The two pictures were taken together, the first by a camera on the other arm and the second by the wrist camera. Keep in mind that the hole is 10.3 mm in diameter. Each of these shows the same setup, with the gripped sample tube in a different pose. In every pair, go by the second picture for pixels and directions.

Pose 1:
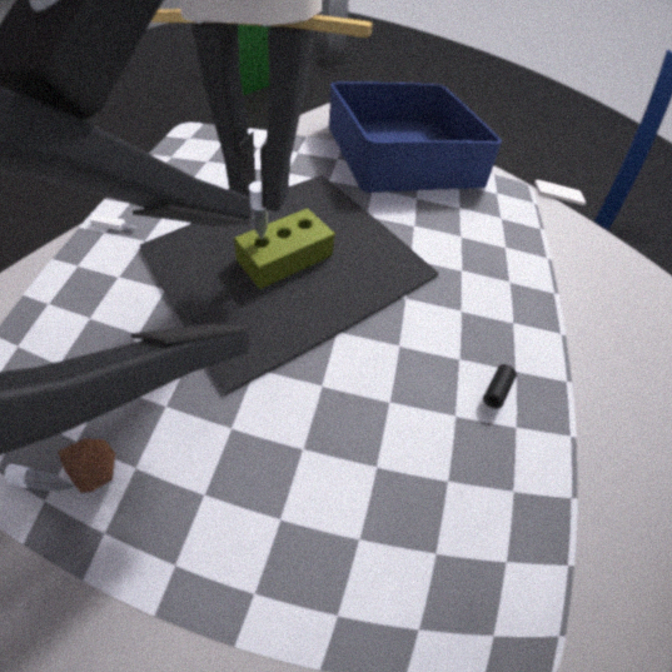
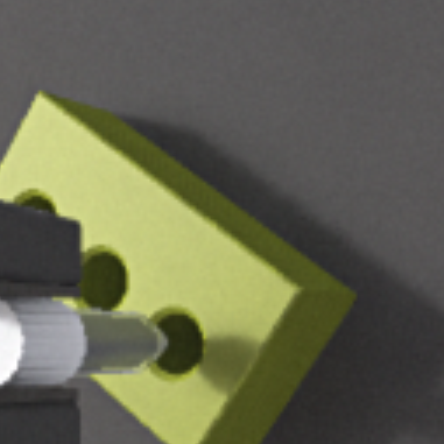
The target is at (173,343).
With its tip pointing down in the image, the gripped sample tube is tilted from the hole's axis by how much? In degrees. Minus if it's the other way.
0

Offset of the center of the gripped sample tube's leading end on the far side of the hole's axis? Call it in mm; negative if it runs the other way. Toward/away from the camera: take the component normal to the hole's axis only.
0.3

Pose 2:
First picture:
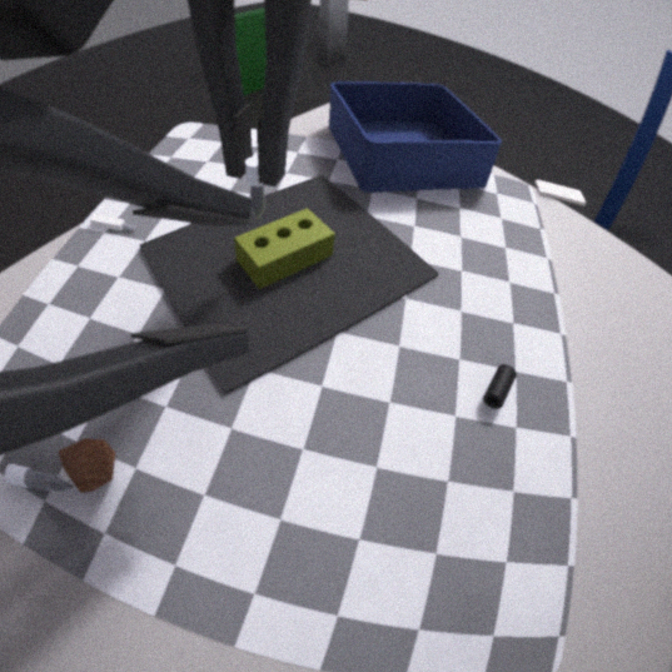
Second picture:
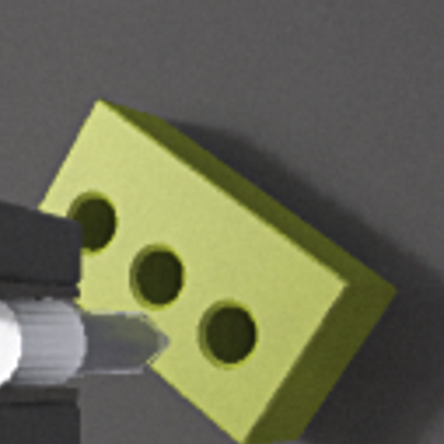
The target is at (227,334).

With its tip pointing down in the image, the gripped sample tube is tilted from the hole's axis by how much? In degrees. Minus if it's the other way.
0

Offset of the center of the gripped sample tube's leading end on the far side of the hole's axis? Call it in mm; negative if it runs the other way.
-0.1

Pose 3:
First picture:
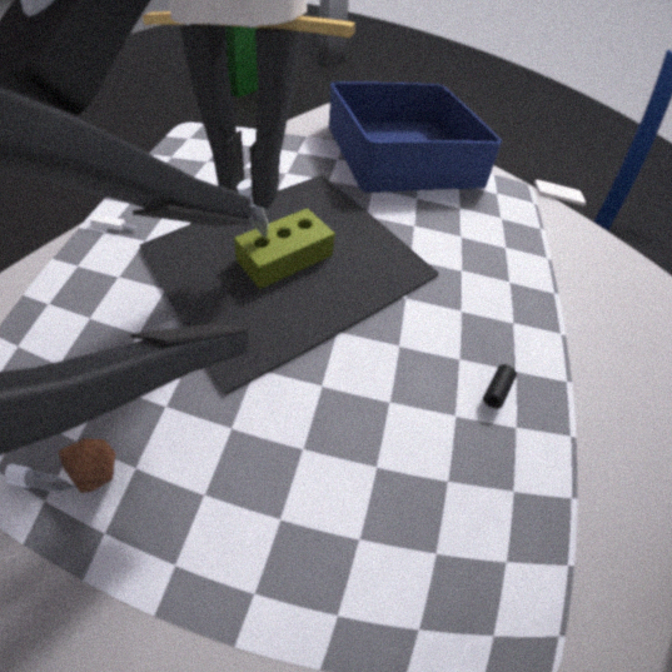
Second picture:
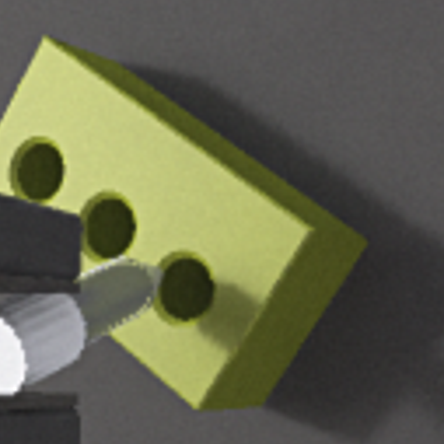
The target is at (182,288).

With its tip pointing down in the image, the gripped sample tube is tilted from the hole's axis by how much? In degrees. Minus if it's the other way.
-18

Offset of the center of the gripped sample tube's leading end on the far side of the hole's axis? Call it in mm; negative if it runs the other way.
3.4

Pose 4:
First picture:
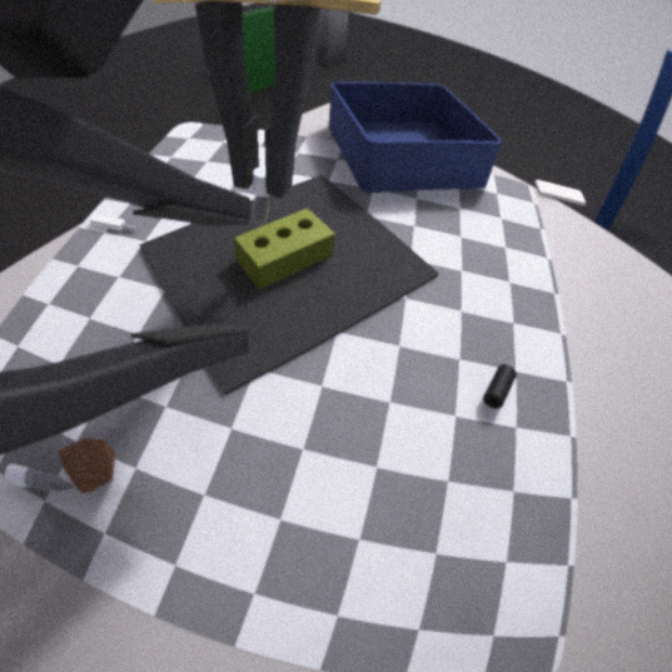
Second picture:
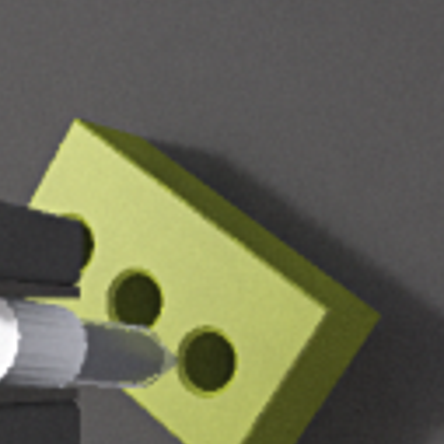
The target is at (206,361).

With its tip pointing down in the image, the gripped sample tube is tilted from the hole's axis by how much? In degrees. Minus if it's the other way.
4

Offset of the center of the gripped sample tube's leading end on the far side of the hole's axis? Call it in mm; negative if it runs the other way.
-1.8

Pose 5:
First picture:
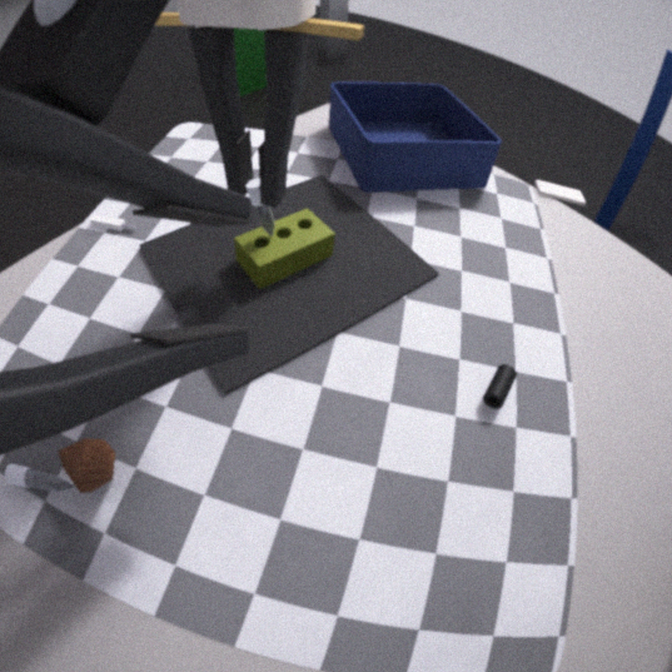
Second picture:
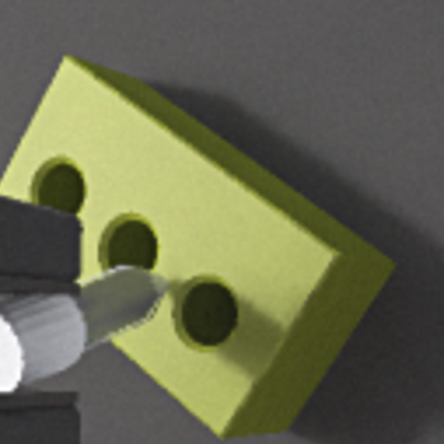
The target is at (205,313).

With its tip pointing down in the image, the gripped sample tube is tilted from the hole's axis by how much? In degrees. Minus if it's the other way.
-15

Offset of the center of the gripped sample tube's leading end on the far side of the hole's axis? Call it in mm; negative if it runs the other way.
7.7
